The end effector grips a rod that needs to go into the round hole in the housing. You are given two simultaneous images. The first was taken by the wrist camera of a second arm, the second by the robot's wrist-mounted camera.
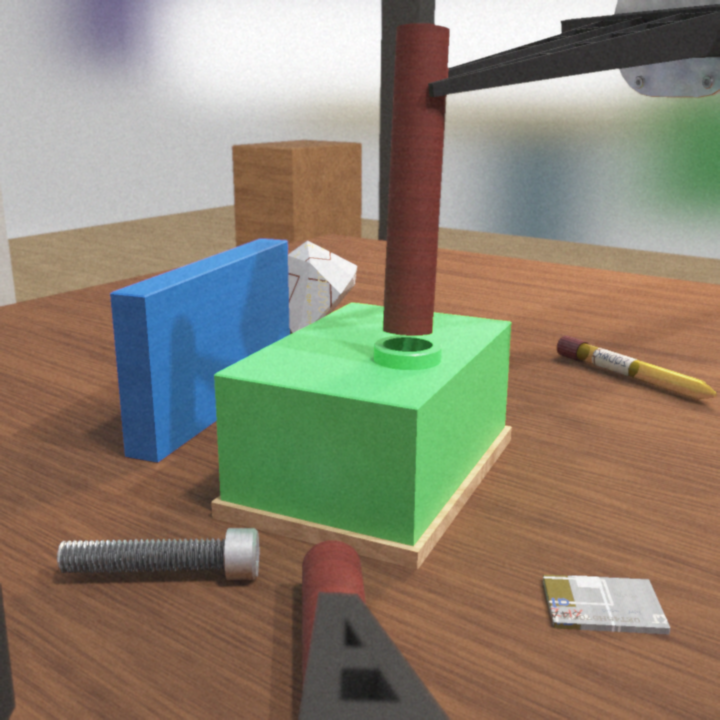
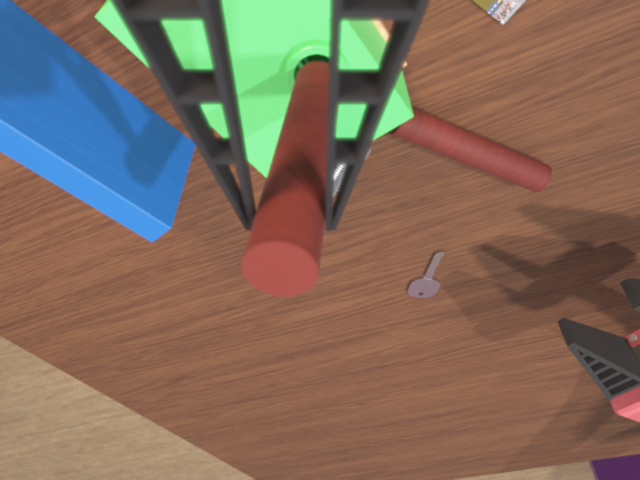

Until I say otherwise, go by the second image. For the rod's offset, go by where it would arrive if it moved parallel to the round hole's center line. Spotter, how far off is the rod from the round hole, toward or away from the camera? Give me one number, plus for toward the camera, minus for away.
-0.6 mm

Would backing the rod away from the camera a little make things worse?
Yes

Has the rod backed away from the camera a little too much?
Yes

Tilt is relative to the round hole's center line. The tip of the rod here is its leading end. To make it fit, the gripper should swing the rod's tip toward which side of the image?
Left

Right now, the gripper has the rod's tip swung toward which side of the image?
Right

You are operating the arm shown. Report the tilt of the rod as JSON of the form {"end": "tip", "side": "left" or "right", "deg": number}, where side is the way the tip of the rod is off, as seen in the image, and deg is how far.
{"end": "tip", "side": "right", "deg": 5}

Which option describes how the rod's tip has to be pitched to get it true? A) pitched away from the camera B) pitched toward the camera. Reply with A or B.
B

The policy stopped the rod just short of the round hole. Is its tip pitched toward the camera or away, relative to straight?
Its tip is pitched away from the camera.

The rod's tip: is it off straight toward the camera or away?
Away, by 5°.
